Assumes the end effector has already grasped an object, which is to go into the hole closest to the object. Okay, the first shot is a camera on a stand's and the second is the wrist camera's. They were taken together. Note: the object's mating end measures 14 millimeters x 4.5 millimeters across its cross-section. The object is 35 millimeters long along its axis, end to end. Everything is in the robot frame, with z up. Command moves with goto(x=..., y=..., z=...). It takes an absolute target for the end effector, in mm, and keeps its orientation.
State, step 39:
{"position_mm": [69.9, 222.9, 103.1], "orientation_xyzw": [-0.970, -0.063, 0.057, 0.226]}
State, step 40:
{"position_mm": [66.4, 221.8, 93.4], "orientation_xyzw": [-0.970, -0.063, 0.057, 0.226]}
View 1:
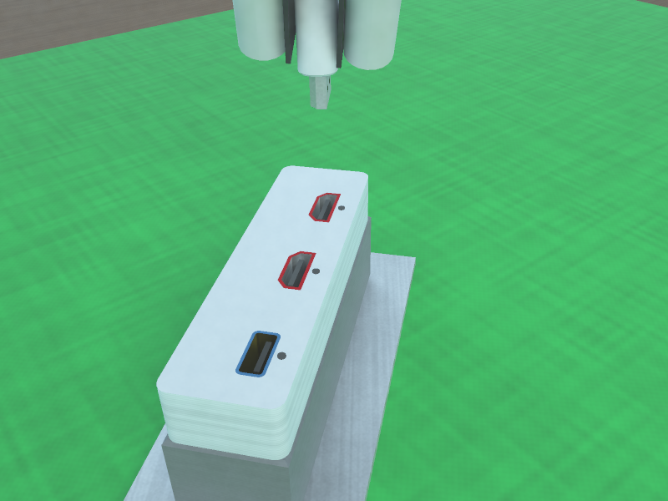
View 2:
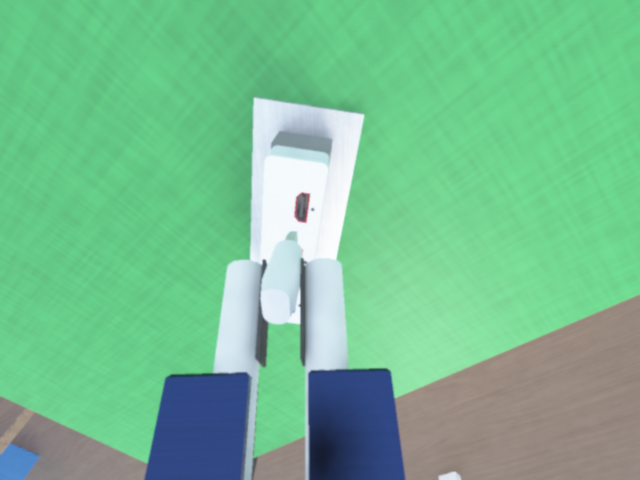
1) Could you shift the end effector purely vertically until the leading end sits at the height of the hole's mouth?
goto(x=66.4, y=221.8, z=59.9)
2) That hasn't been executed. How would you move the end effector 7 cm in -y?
goto(x=66.4, y=151.8, z=93.4)
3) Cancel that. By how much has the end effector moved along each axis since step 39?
[-3.5, -1.1, -9.7]
